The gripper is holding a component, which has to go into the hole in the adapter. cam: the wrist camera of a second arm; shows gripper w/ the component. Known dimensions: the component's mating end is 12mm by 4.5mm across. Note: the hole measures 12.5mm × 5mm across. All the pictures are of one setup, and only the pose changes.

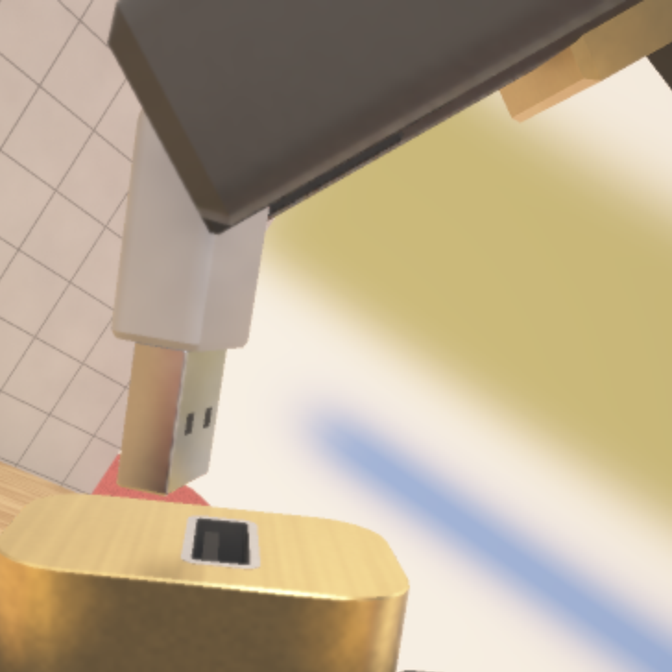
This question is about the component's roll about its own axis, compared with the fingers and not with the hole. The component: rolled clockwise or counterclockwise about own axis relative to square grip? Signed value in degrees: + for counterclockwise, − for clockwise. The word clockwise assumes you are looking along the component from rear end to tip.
-15
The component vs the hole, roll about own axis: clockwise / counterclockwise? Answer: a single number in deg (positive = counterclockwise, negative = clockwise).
-15

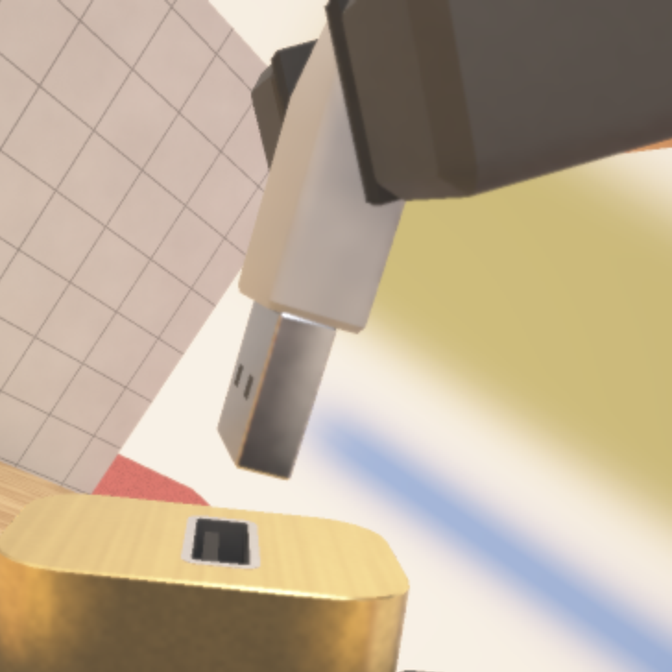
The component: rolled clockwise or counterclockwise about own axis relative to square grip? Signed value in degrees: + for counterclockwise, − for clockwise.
0
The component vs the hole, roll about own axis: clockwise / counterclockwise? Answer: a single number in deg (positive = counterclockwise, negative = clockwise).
8

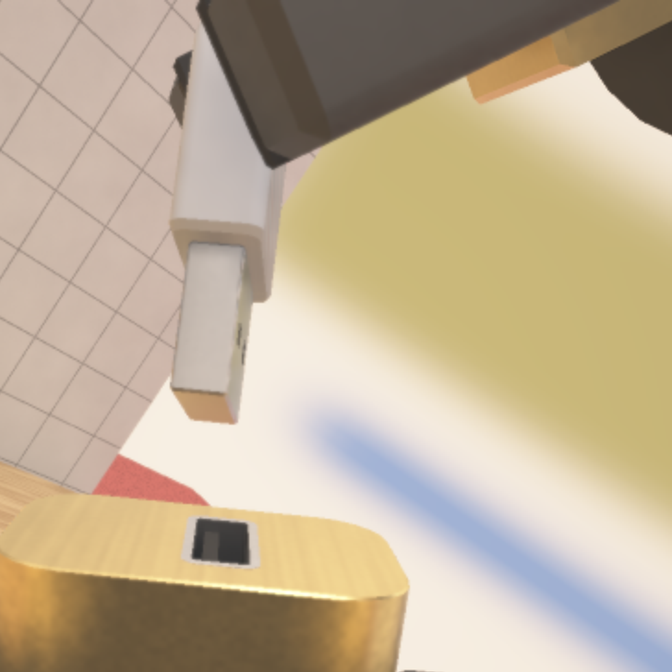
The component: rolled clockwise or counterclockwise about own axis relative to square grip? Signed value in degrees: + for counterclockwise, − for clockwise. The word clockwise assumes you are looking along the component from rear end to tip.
-16
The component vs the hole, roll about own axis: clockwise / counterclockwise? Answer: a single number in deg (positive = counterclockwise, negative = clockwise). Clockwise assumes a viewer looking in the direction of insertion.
-7

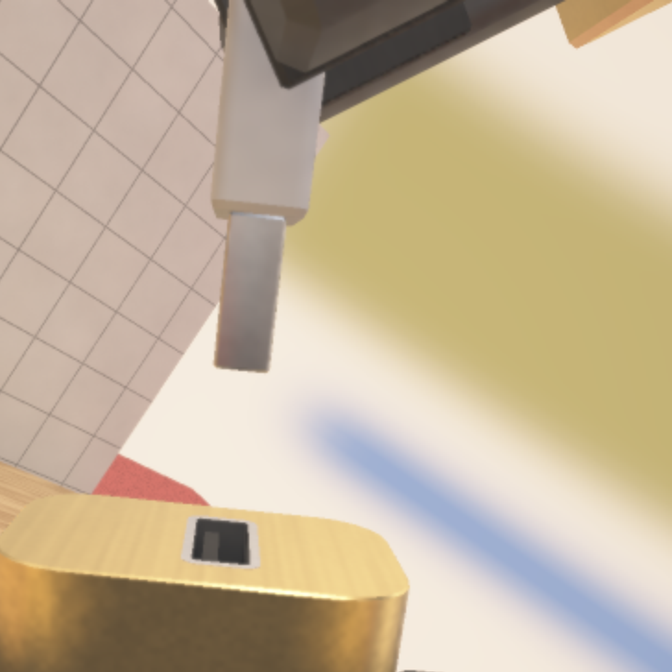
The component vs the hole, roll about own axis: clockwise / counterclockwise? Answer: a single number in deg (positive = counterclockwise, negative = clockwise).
0

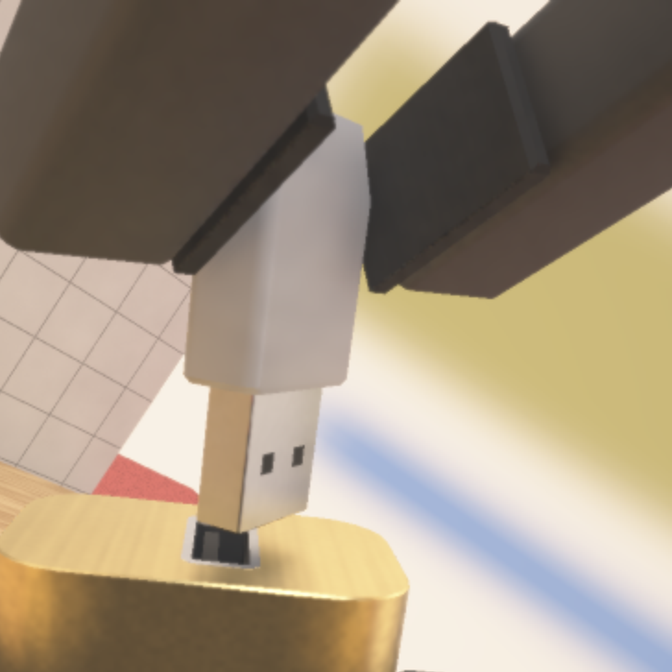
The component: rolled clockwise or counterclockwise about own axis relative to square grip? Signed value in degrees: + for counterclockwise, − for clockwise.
26
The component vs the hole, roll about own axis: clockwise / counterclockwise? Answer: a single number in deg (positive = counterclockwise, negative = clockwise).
-33

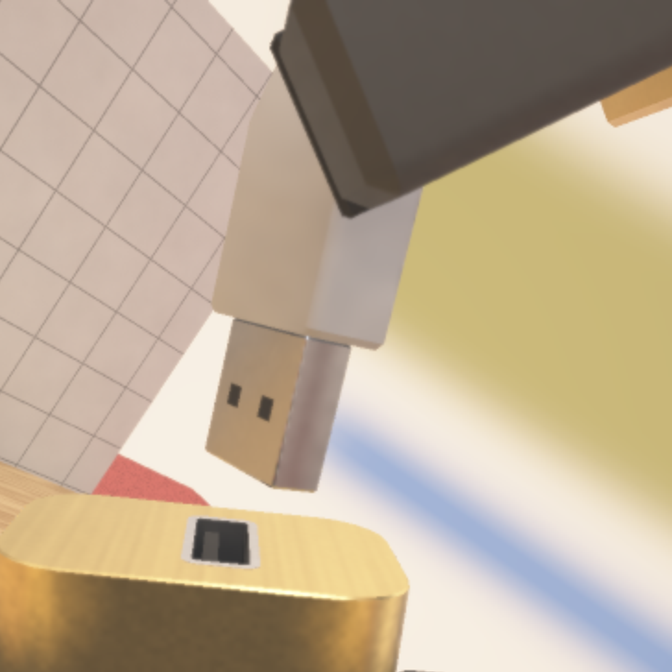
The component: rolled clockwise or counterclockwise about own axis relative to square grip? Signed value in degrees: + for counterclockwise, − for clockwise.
28
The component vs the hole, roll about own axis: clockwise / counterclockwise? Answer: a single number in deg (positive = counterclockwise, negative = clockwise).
28

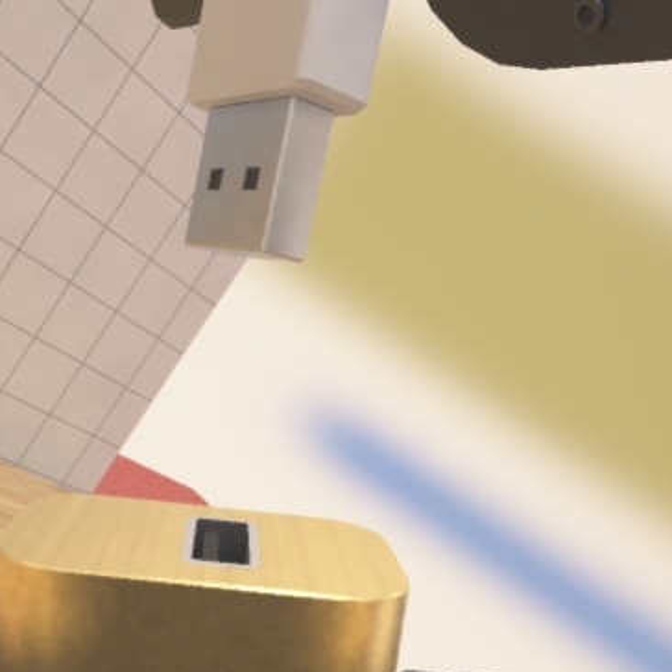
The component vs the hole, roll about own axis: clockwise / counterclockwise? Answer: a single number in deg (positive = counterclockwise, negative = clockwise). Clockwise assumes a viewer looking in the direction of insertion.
34

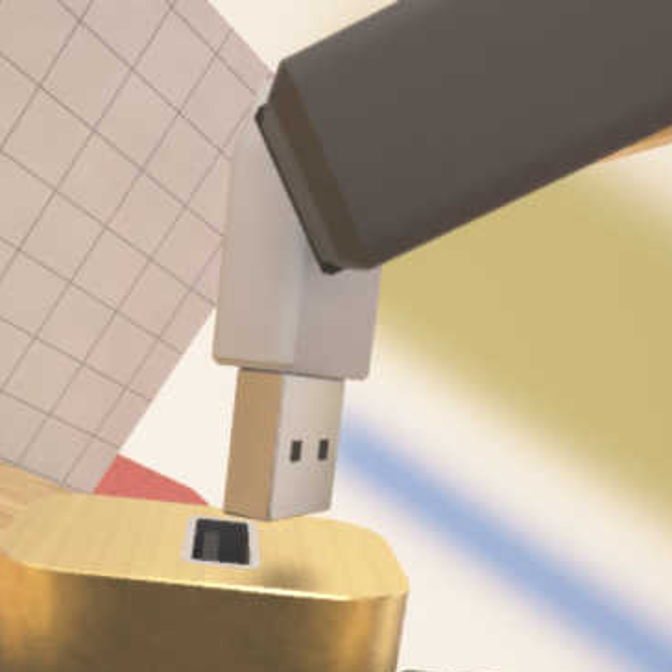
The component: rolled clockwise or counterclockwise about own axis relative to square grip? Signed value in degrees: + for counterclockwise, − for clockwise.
-31
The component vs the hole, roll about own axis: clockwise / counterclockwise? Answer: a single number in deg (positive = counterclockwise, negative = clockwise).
-31
